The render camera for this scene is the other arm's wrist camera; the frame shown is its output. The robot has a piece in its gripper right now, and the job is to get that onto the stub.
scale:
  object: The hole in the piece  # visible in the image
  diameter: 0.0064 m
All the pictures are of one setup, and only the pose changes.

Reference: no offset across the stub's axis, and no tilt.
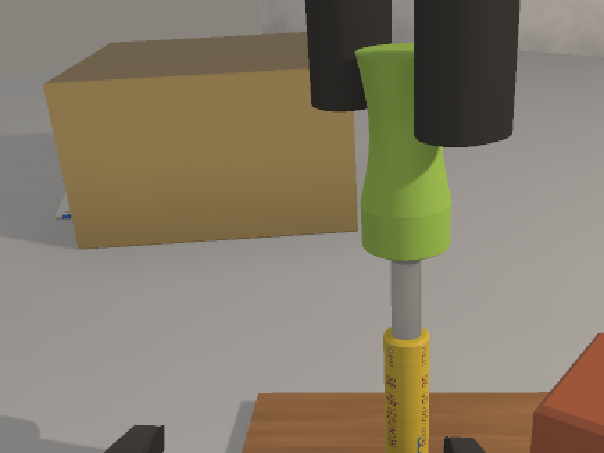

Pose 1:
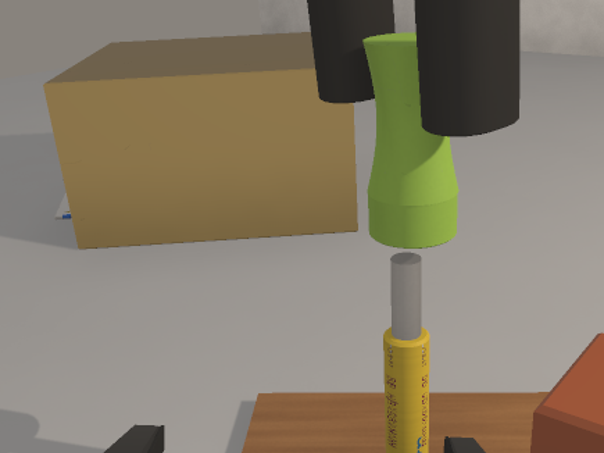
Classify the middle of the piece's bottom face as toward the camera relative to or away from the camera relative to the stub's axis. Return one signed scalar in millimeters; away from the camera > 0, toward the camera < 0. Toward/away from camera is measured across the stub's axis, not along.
2
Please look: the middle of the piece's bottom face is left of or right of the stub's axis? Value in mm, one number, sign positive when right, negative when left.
1
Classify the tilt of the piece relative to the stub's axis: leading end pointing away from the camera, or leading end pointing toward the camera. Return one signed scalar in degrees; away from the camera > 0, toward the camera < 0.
0

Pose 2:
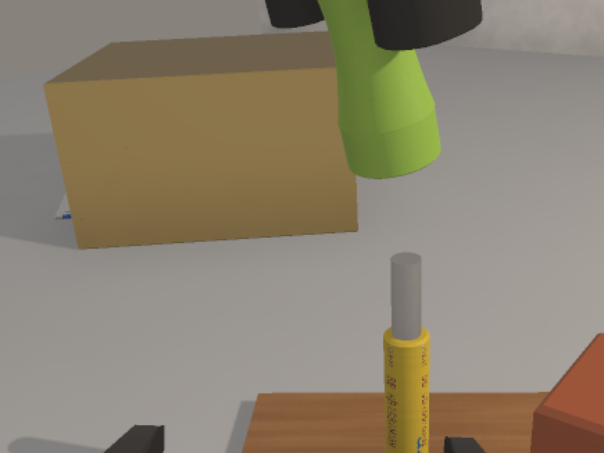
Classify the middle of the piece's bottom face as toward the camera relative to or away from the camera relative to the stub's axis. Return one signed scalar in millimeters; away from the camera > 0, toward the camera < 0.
-2
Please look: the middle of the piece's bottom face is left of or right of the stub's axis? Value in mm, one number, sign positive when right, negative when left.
-2
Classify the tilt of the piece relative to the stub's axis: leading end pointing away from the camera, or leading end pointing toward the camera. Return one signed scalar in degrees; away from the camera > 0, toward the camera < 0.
8

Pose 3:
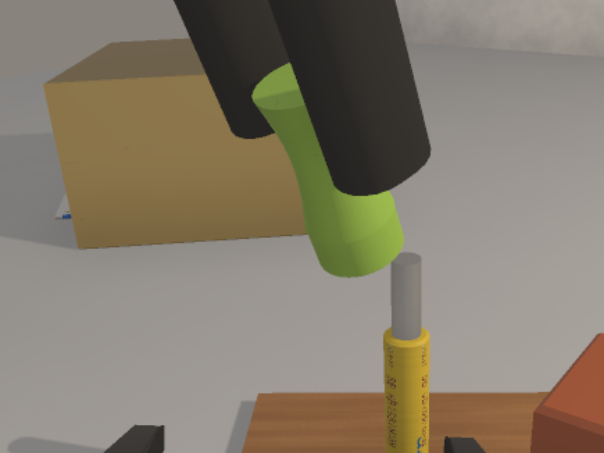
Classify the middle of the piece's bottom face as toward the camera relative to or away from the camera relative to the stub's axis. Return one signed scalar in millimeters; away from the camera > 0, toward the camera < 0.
-1
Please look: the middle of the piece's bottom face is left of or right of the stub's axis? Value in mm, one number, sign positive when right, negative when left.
-8
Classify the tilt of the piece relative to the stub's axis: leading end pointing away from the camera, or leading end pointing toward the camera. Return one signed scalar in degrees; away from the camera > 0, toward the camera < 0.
16

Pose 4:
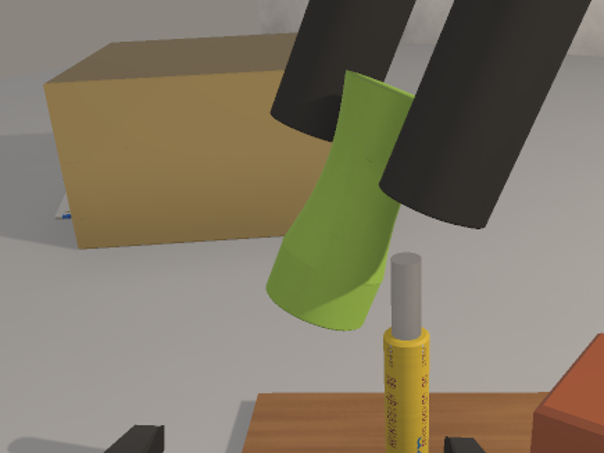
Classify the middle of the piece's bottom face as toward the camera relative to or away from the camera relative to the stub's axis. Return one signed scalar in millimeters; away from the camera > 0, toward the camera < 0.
-25
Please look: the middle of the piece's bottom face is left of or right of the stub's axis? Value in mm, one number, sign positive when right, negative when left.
-16
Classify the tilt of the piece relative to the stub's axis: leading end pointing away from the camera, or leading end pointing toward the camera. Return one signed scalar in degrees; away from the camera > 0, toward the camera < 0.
-7
